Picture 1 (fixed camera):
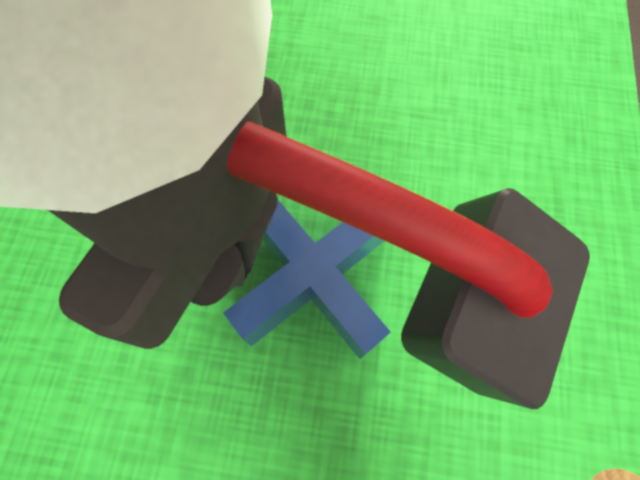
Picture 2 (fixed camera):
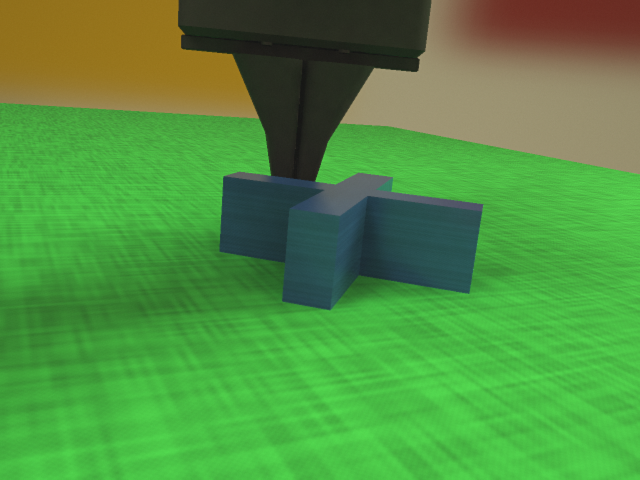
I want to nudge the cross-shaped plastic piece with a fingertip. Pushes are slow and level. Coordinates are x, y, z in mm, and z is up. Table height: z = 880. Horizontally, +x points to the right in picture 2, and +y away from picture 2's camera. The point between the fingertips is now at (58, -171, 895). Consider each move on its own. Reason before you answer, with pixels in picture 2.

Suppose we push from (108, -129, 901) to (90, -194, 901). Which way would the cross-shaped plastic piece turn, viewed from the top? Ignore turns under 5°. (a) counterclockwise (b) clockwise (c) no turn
Center of mass: (347, 228)
Path: (385, 192) to (359, 213)
Looking along the push, its line passes 2 mm left of the center of mass.
That leaves almost no lever to turn it.
Answer: c

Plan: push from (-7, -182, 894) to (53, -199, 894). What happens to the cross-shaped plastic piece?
Center of mass: (347, 228)
Path: (148, 204) to (276, 223)
Looking along the push, its line passes 1 mm left of the center of mass.
That leaves almost no lever to turn it.
Answer: It slides along with almost no turn.
